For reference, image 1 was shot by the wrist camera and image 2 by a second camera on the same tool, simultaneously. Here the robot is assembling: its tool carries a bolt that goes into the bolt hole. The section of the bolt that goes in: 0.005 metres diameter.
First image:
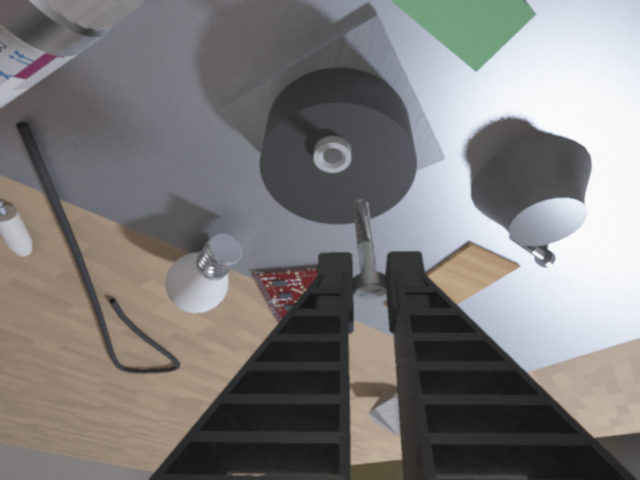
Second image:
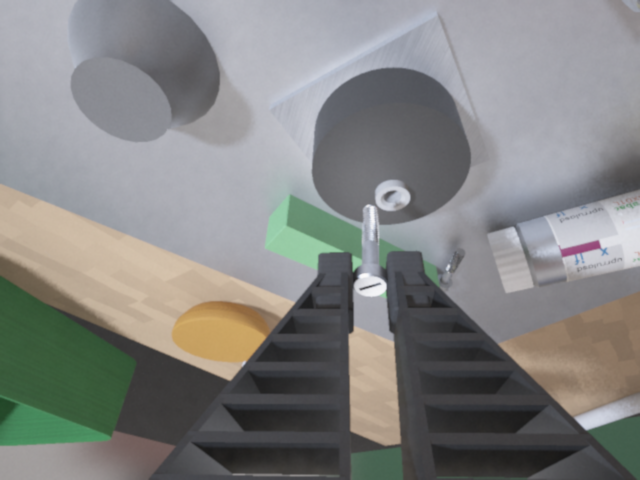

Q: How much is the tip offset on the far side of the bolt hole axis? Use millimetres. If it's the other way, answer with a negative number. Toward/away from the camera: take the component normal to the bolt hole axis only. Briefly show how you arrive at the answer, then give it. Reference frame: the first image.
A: The first image: tip at (360, 204), bolt hole at (332, 158)
The second image: tip at (370, 210), bolt hole at (392, 199)
Let g be the gap along the axis, d the offset away from the first image's camera, and s the offset to the right in the first image
s ≈ 8.8 mm
In the first image it looks 14.1 mm out along the axis: 0.63 g + 0.78 d - 0.04 s = 14.1
In the second image it looks 2.7 mm out along the axis: 0.71 g - 0.69 d - 0.11 s = 2.7
Solving: g = 13.0 mm, d = 8.0 mm
Answer: 8.0
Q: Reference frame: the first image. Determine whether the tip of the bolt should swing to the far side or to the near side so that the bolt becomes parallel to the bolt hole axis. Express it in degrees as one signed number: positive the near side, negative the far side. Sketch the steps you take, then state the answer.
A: If it were straight, the bolt would be seen about 46° from end-on
It's seen about 51° from end-on
Its back end leans 51 - 46 = 5° to the far side, so its tip points to the near side
Answer: -5
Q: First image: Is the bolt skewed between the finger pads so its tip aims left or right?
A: left
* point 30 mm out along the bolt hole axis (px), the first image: (331, 228)
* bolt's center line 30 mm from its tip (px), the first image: (370, 289)
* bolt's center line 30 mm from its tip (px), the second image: (370, 283)
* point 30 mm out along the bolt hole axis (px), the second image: (401, 267)
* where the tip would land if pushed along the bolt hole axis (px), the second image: (368, 182)
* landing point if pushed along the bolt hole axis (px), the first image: (359, 176)
